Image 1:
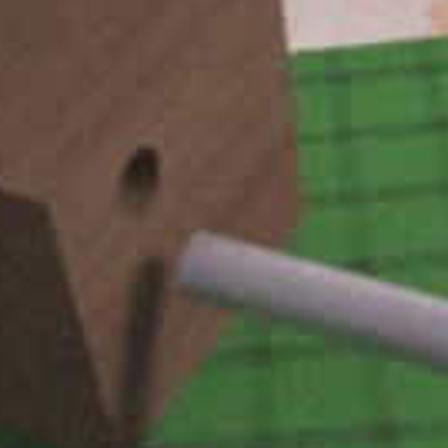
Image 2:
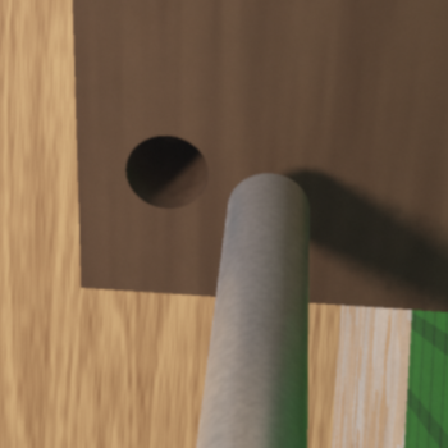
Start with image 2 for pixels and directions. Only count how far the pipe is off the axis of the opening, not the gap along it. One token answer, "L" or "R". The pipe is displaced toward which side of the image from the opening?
R
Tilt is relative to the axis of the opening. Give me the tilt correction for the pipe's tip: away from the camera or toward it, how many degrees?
Toward the camera, 2°
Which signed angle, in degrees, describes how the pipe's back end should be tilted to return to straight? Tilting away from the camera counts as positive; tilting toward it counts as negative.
+2°
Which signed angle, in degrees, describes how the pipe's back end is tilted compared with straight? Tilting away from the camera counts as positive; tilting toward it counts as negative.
-2°
